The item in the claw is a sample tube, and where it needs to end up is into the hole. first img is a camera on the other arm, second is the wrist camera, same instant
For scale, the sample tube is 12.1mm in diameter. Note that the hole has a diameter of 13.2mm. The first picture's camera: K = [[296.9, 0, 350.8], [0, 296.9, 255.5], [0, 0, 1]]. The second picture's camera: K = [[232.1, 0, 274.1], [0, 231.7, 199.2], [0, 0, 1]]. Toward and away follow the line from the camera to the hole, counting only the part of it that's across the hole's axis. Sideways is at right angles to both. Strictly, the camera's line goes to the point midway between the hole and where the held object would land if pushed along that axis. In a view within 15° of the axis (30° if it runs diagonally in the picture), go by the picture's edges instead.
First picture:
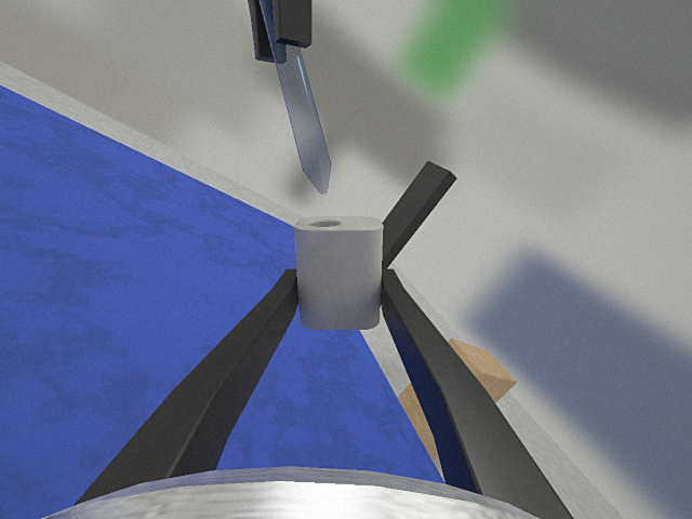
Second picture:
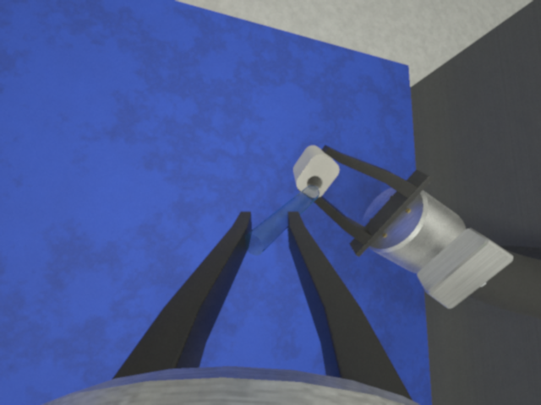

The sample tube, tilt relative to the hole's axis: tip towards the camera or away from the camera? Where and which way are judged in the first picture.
towards
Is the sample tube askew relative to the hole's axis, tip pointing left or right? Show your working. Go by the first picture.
Tip at [323, 192]
50 mm back along its center line: [294, 82]
If it were straight, that would be at [319, 49]
The difference has a component of 28.3 px left
At about 2.59 px/mm, that's 28.3 / 2.59 = 10.9 mm
Its back end leans asin(10.9 / 50) = 13° that way, so its tip points right
So: right
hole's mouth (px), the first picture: [324, 223]
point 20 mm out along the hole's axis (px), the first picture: [323, 174]
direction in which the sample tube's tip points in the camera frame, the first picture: [0.26, 0.96, -0.10]
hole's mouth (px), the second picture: [314, 183]
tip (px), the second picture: [316, 188]
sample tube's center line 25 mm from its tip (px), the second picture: [305, 198]
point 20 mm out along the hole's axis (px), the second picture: [318, 191]
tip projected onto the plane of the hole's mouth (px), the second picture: [314, 183]
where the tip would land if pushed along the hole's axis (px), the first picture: [324, 223]
